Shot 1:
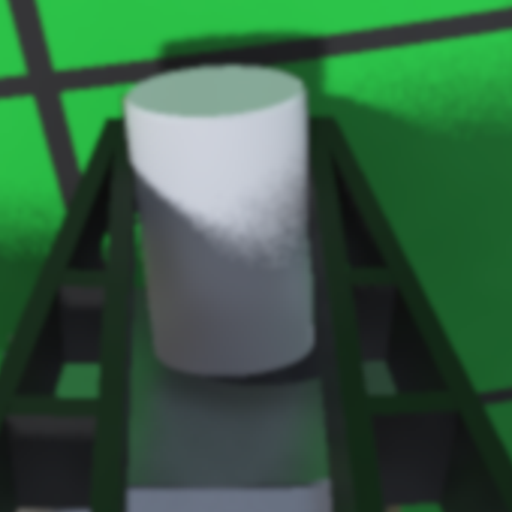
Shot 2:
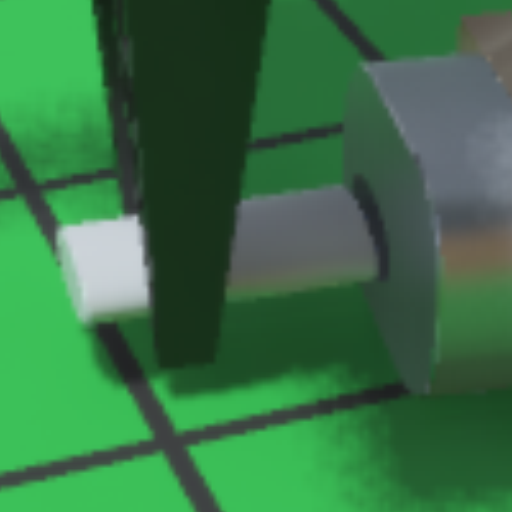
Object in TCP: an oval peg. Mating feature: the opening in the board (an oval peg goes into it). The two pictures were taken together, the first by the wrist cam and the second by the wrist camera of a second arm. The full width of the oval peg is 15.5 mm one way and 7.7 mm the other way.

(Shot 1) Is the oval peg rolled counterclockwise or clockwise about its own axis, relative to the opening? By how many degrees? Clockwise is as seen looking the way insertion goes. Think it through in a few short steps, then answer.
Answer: Across its leading end, its midline runs from x=157, y=352 to x=311, y=343
Matched to the opening, that would run from x=157, y=352 to x=311, y=343
So it's rolled about 0°
Answer: 0 degrees
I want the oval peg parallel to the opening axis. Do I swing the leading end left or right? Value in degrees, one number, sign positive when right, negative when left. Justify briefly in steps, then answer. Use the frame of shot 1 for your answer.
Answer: Leading end at x=234, y=348
30 mm back along its center line: x=216, y=112
If it were straight, that would be at x=241, y=111
The difference has a component of 25.8 px left
At about 11.69 px/mm, that's 25.8 / 11.69 = 2.2 mm
Its tail end leans asin(2.2 / 30) = 4° that way, so its leading end points right
Answer: -4
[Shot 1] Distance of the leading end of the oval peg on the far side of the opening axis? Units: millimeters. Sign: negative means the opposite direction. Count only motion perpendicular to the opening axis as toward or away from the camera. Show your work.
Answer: Shot 1: leading end at x=234, y=348, opening at x=263, y=351
Shot 2: leading end at x=356, y=231, opening at x=370, y=227
Let g be the gap along the axis, d the offset away from shot 1's camera, and s the offset to the right in shot 1
s ≈ -2.9 mm
In shot 1 it looks 0.2 mm out along the axis: 0.68 g + 0.74 d + 0.01 s = 0.2
In shot 2 it looks 1.5 mm out along the axis: 0.97 g + 0.14 d + 0.19 s = 1.5
Solving: g = 2.4 mm, d = -1.9 mm
Answer: -1.9
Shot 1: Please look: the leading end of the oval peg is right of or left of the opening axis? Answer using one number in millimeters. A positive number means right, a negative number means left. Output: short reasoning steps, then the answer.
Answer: Leading end at x=234, y=348, opening at x=263, y=351
Gap along the axis ≈ 2.4 mm
Pushed straight in, it lands at x=233, y=364
Its miss has a component of 29.5 px left
Scale that way ≈ 10.04 px/mm
Offset = 29.5 / 10.04 = 2.9 mm
Answer: -2.9
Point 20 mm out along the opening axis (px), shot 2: x=194, y=247
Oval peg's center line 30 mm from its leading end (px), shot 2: x=91, y=273
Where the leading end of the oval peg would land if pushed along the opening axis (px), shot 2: x=377, y=229
